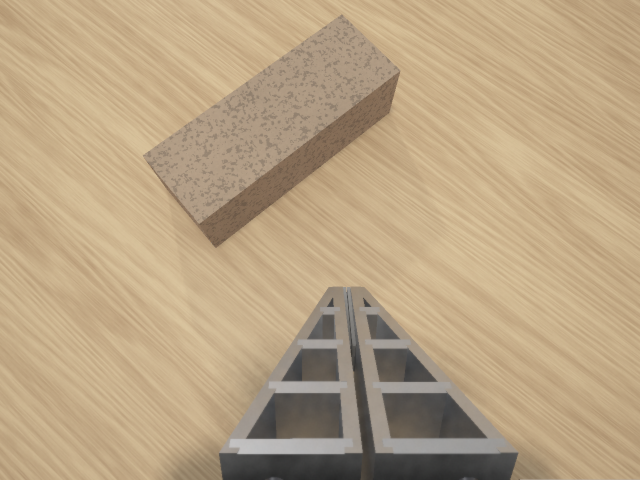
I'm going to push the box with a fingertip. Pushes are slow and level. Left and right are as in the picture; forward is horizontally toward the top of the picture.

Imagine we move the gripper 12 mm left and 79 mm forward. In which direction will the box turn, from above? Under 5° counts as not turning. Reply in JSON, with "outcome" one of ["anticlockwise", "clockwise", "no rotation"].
{"outcome": "anticlockwise"}

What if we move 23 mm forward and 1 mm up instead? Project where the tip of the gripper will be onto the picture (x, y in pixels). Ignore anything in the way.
(345, 228)

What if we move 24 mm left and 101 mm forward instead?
(278, 33)
